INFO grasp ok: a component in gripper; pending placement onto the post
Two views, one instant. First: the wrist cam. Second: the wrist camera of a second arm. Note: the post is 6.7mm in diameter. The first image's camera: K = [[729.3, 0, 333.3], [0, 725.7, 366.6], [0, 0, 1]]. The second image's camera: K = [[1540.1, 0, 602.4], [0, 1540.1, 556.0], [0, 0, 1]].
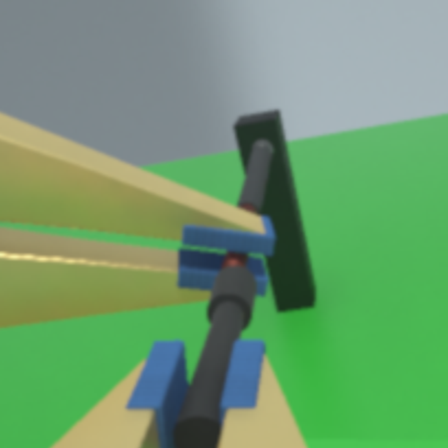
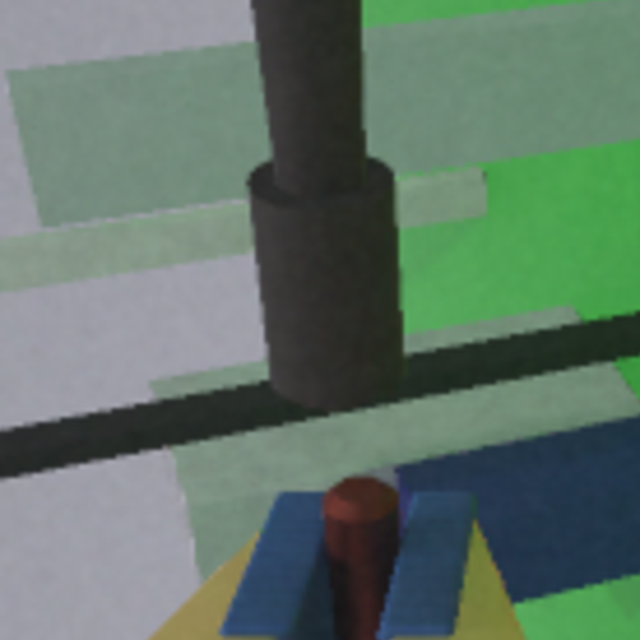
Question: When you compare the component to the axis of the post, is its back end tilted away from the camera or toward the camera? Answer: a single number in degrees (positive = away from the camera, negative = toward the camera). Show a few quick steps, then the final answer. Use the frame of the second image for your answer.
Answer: If it were straight, the component would be seen about 59° from end-on
It's seen about 59° from end-on
Its back end leans 59 - 59 = 0°
Final answer: 0

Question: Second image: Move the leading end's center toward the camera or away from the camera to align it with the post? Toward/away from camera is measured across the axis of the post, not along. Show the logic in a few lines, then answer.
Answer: The second image: leading end at (338, 375), post at (359, 488)
The first image: leading end at (236, 284), post at (233, 272)
Let g be the gap along the axis, d the offset away from the second image's camera, and s the offset to the right in the second image
s ≈ -1.0 mm
In the second image it looks 9.5 mm out along the axis: 0.82 g + 0.57 d = 9.5
In the first image it looks 1.5 mm across the axis (right is positive): 0.97 d + 0.26 s = 1.5
Solving: g = 10.3 mm, d = 1.8 mm
Final answer: toward

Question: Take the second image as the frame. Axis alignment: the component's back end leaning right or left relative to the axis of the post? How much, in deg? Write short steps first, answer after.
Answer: Leading end at (338, 375)
20 mm back along its center line: (318, 146)
If it were straight, that would be at (318, 146)
The difference has a component of 0.0 px left
At about 13.42 px/mm, that's 0.0 / 13.42 = 0.0 mm
Its back end leans asin(0.0 / 20) = 0° that way
Final answer: 0°
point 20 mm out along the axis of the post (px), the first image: (225, 304)
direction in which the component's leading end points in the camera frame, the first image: [-0.02, -0.51, 0.86]
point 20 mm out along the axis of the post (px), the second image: (343, 280)
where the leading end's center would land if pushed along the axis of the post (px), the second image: (346, 477)
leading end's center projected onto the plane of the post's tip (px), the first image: (239, 269)
